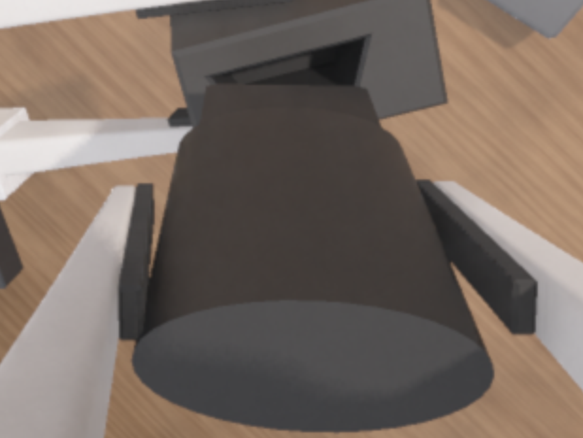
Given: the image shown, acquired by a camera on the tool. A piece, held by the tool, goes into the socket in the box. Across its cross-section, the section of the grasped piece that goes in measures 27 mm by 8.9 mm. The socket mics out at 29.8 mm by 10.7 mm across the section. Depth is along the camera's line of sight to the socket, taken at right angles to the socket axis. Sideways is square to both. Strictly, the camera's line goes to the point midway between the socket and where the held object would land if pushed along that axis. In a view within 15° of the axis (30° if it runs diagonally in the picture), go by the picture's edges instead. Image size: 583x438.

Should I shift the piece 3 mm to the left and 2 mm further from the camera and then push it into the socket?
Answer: Not yet. That move goes the wrong way. Swing the piece's rear end 4° to the right and 4° further from the camera, pivoting on its tip. Twist it 14° anticlockwise, as seen from its rear end. Shift the piece 3 mm to the right and 2 mm further from the camera. Then guide it straight in.
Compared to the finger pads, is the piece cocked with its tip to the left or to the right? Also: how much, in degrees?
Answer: right, 5°
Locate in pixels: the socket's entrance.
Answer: (294, 84)
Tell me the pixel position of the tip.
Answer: (284, 106)
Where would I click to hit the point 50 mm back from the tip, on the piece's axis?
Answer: (298, 250)
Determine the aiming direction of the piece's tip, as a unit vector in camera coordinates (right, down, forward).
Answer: [0.08, -0.31, 0.95]
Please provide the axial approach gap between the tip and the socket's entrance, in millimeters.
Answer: 13 mm
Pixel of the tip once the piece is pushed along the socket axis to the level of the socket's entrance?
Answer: (275, 79)
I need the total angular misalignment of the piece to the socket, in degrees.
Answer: 6°
